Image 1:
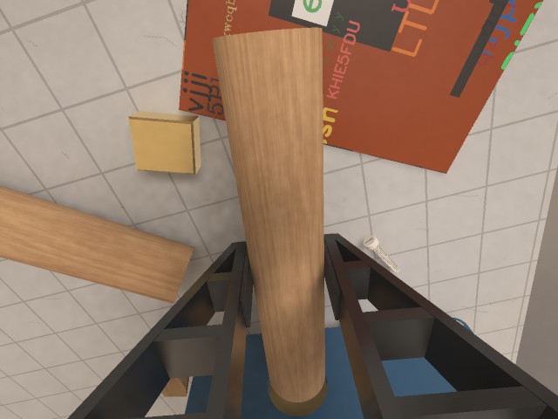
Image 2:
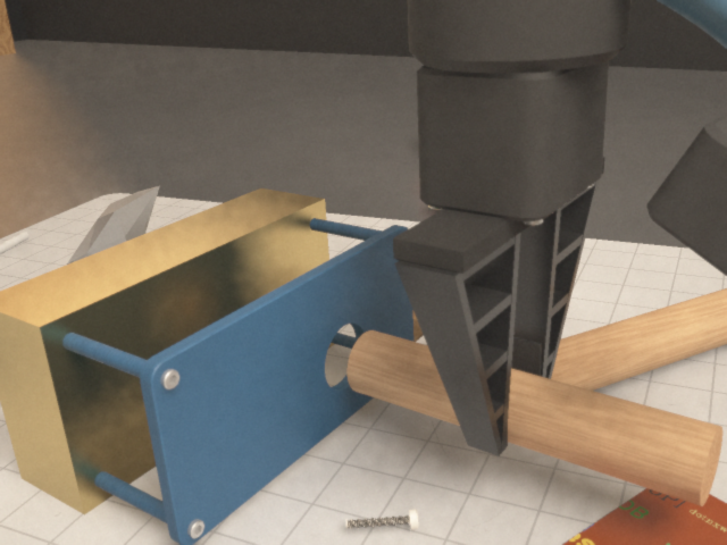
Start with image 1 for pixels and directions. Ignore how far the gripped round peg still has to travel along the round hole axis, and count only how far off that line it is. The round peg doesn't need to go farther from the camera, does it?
Yes, it does.
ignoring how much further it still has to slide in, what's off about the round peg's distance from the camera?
it's too close
